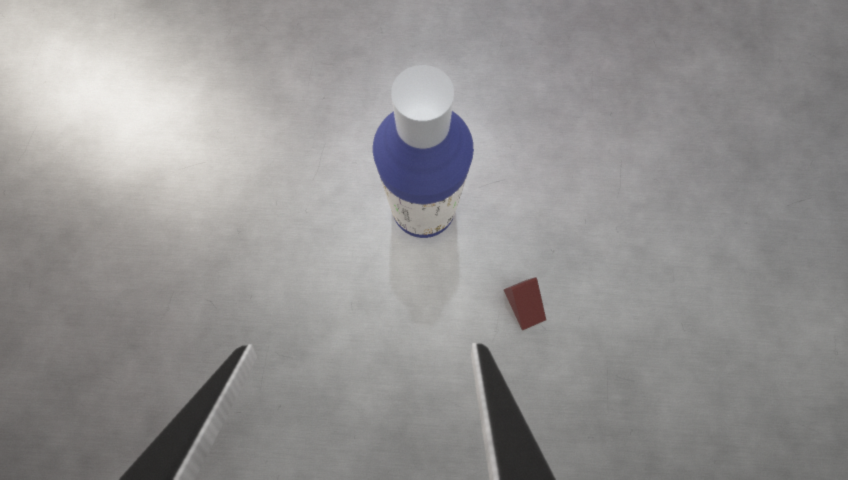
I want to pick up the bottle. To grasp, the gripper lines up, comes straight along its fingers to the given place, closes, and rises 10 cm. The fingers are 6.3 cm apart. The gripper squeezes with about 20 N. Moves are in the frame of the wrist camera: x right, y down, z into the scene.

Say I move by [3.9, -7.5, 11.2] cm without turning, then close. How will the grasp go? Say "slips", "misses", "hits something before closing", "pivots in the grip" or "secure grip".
hits something before closing

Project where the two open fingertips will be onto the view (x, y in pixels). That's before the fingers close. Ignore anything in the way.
[407, 172] and [505, 171]

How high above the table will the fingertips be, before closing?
10.0 cm

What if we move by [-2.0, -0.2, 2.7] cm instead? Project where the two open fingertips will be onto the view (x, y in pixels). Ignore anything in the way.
[240, 319] and [408, 318]

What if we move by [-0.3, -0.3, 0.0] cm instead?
[246, 341] and [462, 339]

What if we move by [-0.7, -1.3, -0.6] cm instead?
[216, 309] and [447, 307]

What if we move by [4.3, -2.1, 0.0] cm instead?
[402, 277] and [619, 276]
